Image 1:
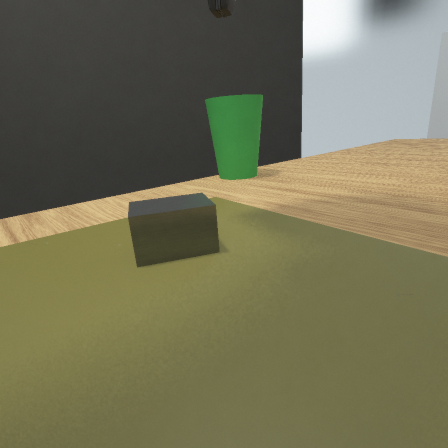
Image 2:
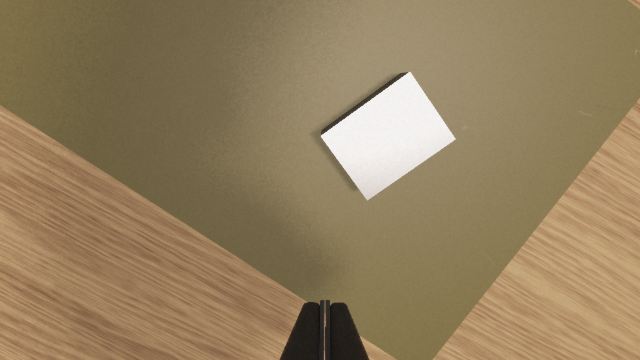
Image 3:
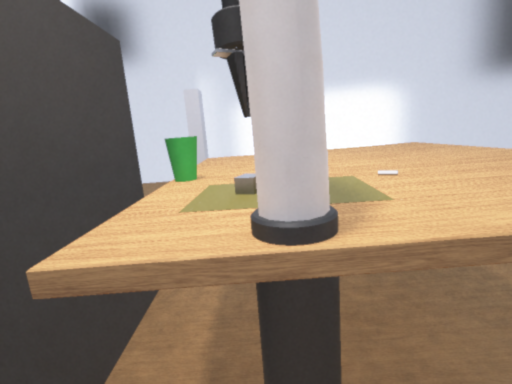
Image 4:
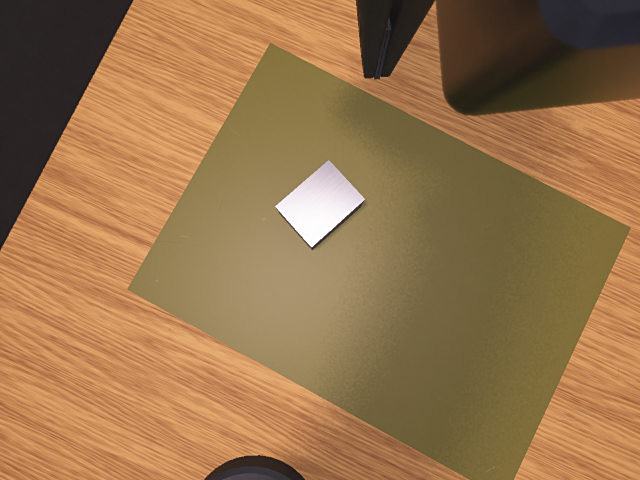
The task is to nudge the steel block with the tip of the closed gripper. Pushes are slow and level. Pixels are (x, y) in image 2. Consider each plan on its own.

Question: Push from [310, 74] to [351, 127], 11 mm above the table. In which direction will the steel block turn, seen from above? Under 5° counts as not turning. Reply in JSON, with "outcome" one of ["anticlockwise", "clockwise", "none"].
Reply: {"outcome": "anticlockwise"}

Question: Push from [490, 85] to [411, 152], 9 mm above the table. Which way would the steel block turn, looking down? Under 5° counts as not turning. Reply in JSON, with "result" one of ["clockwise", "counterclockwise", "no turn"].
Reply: {"result": "clockwise"}

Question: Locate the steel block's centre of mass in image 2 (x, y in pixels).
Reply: [384, 134]

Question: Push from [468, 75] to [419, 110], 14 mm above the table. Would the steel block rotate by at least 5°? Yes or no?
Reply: No

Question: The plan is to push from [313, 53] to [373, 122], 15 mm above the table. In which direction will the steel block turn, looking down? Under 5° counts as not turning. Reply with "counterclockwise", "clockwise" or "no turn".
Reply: no turn

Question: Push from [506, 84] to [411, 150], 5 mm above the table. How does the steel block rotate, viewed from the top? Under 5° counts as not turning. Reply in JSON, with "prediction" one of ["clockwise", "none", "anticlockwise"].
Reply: {"prediction": "clockwise"}

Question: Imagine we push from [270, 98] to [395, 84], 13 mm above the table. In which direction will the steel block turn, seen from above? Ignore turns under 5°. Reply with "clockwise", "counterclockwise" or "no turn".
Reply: clockwise

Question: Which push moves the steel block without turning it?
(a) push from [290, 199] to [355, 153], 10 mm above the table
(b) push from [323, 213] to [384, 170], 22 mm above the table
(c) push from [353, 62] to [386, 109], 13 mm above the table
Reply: (a)

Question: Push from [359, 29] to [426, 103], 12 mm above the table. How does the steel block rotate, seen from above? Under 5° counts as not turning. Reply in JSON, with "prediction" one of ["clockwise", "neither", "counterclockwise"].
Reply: {"prediction": "clockwise"}

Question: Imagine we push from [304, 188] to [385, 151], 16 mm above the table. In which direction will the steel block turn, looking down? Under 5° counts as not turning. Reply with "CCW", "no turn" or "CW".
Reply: CCW

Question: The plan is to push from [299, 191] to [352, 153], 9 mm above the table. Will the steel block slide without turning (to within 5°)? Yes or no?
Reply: Yes

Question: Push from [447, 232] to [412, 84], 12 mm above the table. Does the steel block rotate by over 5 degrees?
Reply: Yes.

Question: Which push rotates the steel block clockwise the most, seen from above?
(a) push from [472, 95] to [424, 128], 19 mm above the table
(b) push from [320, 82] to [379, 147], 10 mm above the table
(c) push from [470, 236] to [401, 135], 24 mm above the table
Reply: (a)
